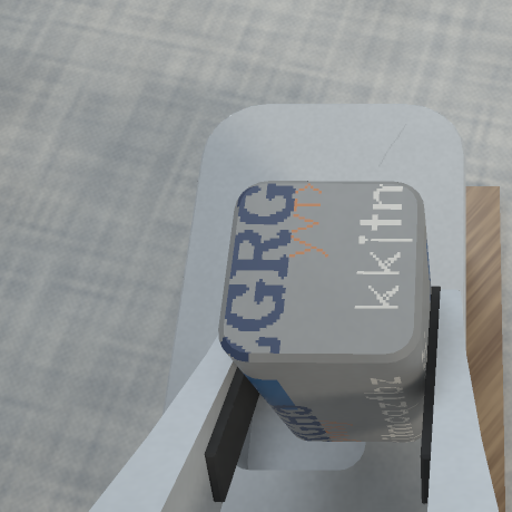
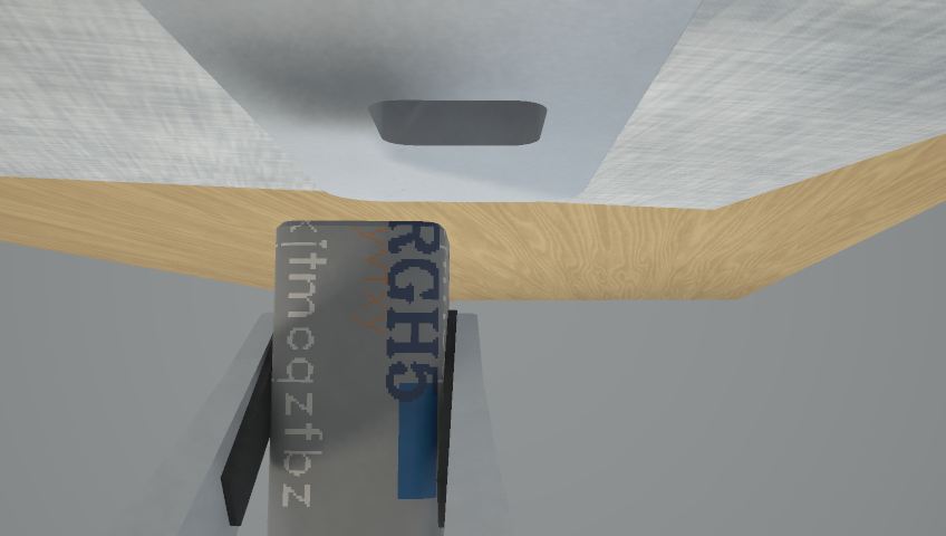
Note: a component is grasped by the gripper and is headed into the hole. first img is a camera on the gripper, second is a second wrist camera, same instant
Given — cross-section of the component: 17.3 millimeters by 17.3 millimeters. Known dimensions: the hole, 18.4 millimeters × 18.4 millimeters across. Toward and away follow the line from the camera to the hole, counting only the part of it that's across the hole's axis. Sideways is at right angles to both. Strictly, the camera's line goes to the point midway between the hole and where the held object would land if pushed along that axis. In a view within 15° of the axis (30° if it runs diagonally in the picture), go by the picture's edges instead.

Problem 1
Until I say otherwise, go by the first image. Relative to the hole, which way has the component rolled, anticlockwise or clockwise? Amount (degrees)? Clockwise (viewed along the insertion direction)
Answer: clockwise, 0.2°
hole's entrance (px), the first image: (299, 400)
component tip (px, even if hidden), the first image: (363, 371)
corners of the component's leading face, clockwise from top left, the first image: (303, 309), (430, 310), (427, 438), (291, 437)
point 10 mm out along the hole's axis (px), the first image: (285, 380)
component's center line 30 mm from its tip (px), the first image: (328, 277)
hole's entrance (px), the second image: (459, 125)
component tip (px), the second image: (368, 232)
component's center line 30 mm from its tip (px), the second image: (363, 514)
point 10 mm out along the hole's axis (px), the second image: (458, 215)
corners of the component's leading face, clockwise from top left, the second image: (277, 220), (438, 221), (445, 242), (309, 241)
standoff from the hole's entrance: 11.8 mm
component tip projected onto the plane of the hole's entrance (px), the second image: (370, 126)
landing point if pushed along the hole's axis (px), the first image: (372, 396)
